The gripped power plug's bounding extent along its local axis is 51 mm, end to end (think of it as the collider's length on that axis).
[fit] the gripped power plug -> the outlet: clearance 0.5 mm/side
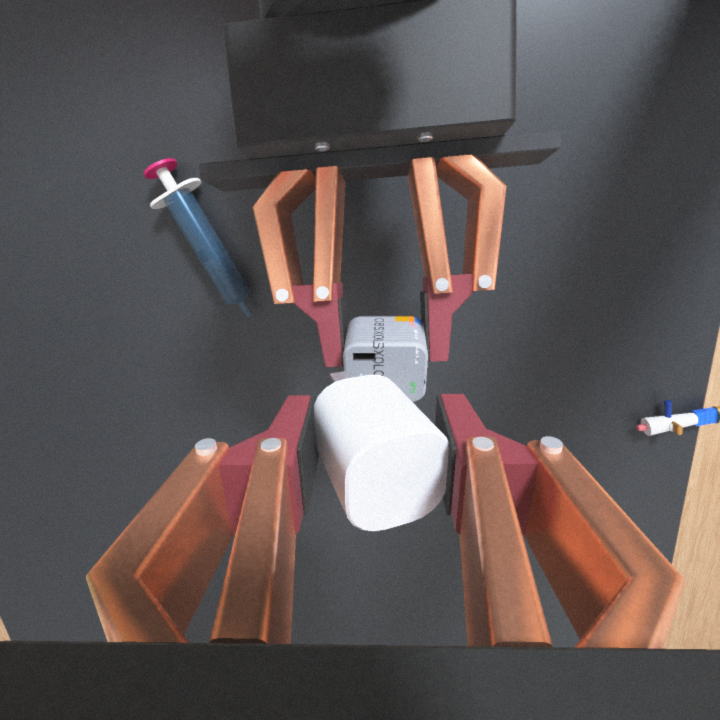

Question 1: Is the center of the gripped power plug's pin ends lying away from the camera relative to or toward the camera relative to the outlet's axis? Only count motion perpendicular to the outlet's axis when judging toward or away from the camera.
Away
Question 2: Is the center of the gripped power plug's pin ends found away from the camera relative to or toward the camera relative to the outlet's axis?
Away
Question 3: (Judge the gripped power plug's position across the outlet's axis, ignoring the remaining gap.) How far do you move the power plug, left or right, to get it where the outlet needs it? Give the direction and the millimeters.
8.4 mm right
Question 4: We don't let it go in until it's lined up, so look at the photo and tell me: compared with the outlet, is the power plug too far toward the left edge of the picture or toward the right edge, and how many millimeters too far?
Toward the left edge, 8.4 mm
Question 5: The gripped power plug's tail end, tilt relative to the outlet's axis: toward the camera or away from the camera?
Toward
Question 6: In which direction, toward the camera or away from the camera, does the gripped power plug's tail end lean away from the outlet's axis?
Toward
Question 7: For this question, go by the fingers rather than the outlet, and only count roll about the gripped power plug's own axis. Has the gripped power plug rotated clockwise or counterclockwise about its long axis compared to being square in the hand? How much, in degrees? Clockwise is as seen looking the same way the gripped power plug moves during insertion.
Clockwise, 1°
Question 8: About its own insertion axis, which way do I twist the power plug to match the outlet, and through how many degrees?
Counterclockwise, through 3 degrees.
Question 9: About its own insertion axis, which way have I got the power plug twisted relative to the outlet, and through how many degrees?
Clockwise, through 3 degrees.
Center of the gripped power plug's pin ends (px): (338, 390)
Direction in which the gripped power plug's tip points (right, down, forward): [-0.34, -0.38, 0.86]
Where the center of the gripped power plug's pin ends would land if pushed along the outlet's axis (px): (341, 373)
